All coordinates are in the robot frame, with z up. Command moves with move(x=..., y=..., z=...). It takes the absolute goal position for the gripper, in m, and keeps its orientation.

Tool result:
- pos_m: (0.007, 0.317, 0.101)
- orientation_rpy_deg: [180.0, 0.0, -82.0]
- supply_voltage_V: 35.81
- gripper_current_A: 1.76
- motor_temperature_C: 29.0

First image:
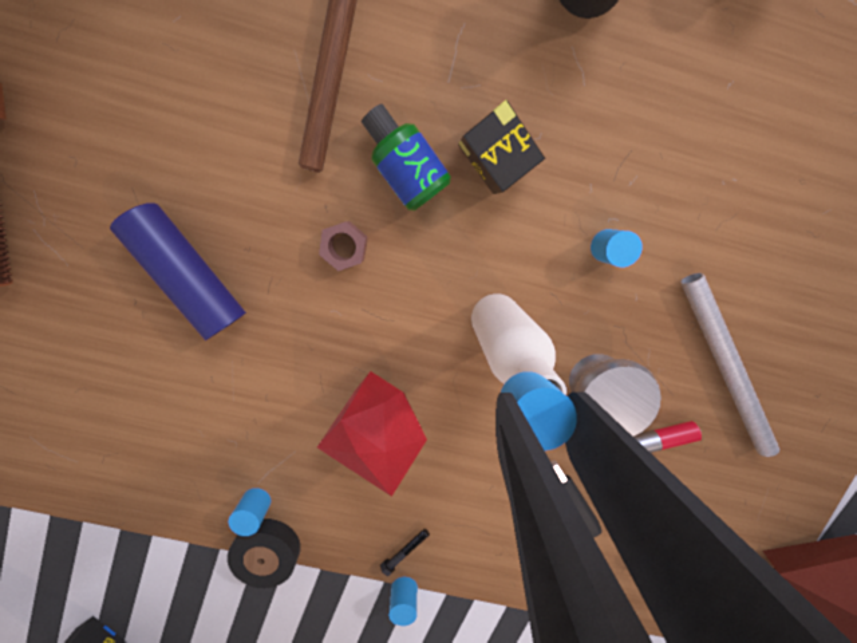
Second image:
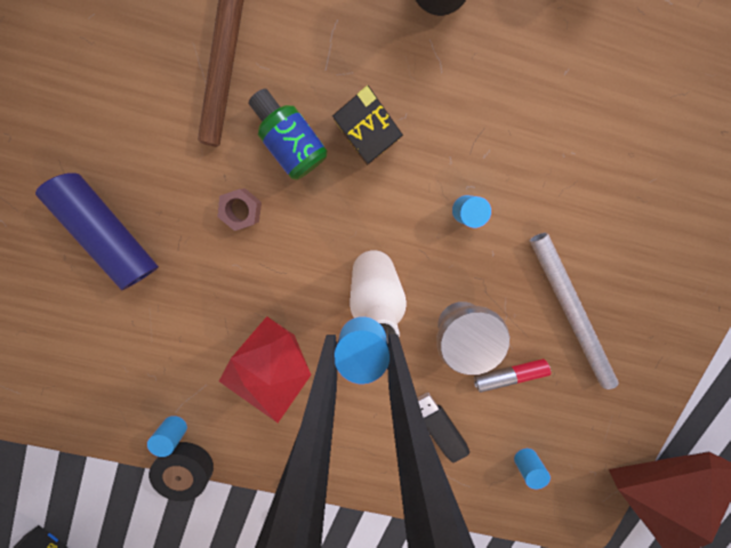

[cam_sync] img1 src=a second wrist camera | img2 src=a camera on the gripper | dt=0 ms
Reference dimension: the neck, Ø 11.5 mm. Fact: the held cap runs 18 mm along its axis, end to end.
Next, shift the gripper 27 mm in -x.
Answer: move(x=-0.020, y=0.317, z=0.101)
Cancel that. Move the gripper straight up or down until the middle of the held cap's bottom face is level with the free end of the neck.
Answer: move(x=0.007, y=0.317, z=0.097)
